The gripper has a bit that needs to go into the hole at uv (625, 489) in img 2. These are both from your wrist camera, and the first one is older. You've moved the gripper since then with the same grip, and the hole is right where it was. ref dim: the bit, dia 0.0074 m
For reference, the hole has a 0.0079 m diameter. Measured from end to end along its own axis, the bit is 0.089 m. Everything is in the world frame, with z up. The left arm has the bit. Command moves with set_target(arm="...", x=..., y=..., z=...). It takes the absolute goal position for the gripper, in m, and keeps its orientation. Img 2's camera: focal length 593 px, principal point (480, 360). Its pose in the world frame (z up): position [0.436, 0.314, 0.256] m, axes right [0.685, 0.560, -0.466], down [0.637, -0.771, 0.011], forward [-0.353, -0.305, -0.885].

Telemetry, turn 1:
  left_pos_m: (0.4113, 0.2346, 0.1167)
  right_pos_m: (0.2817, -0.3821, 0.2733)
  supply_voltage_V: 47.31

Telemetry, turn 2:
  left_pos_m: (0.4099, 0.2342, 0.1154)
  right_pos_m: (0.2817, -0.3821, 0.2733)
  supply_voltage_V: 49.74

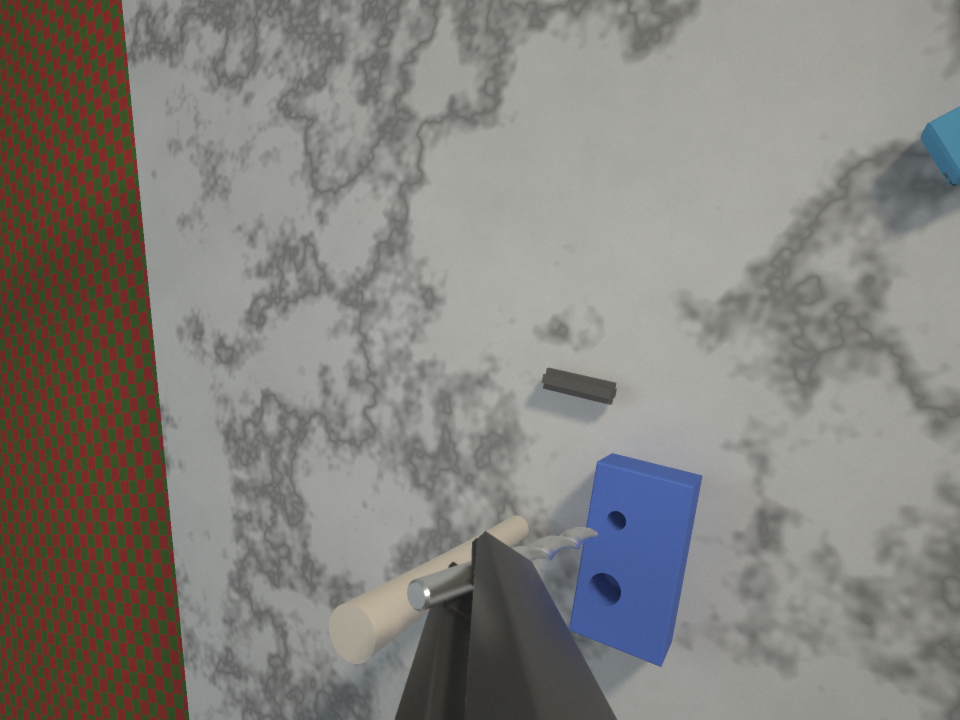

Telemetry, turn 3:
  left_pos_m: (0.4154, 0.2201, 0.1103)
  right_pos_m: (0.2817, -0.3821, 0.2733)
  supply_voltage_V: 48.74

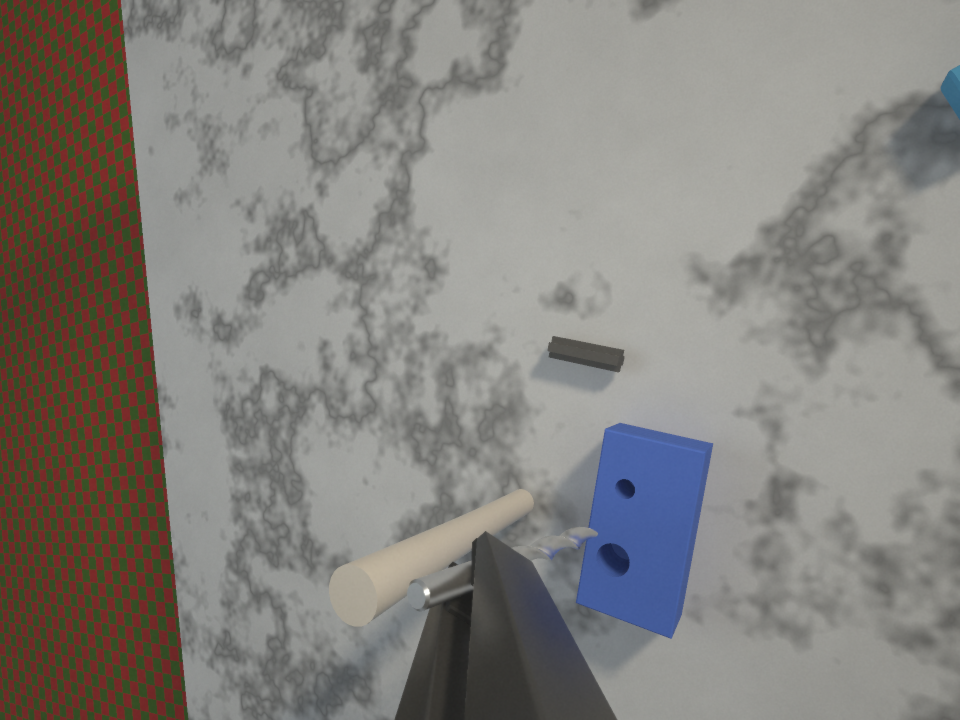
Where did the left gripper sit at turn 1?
(0.4113, 0.2346, 0.1167)

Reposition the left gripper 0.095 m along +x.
set_target(arm="left", x=0.5104, y=0.2201, z=0.1103)

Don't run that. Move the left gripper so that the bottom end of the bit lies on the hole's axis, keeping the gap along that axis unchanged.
set_target(arm="left", x=0.4131, y=0.2325, z=0.1103)
